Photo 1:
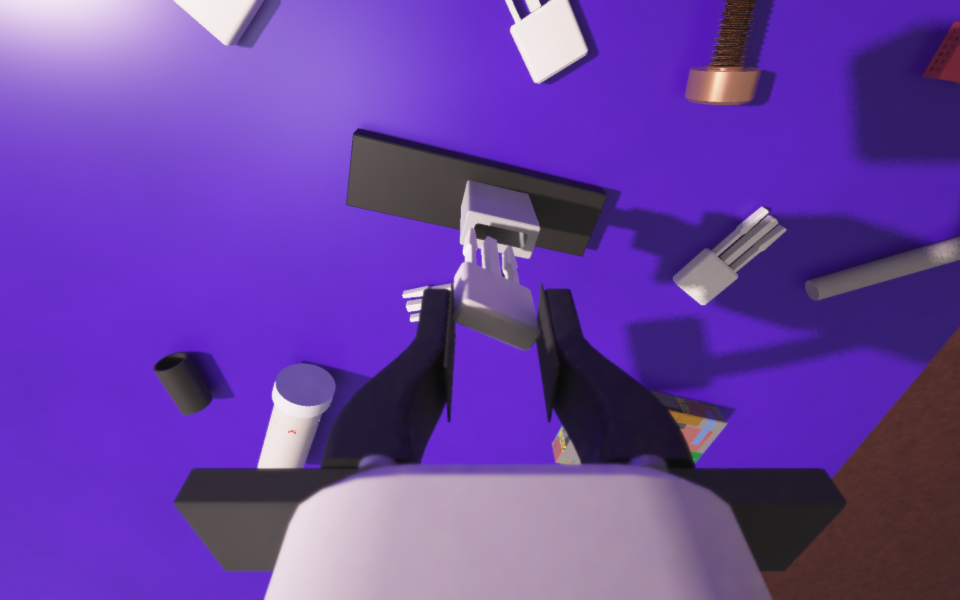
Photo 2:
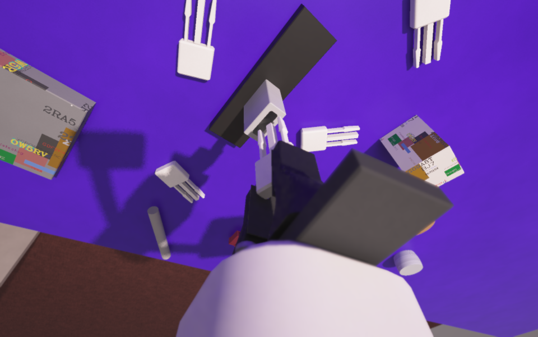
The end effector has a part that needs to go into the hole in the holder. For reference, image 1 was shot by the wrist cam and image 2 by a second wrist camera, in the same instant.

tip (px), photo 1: [488, 242]
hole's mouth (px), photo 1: [500, 236]
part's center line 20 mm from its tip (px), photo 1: [491, 272]
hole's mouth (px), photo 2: [264, 123]
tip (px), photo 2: [270, 126]
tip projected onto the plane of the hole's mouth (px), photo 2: [269, 119]
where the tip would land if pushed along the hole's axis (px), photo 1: [487, 232]
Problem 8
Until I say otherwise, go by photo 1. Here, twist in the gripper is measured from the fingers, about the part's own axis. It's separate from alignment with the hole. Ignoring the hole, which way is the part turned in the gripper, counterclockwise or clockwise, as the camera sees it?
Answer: It's turned clockwise in the gripper.
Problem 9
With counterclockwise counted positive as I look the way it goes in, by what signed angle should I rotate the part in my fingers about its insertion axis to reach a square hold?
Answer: 28°
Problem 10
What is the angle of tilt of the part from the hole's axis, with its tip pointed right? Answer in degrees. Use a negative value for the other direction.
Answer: 0
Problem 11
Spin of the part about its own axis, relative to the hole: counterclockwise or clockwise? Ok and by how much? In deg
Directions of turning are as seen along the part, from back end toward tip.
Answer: 14 degrees clockwise
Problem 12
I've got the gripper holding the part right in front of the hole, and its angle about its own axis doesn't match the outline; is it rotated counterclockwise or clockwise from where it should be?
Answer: It's rotated 14° clockwise from where it should be.
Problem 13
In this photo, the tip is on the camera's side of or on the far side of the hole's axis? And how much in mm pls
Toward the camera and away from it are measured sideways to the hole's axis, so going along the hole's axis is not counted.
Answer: 2 mm to the camera's side
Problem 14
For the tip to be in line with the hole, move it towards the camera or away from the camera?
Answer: away
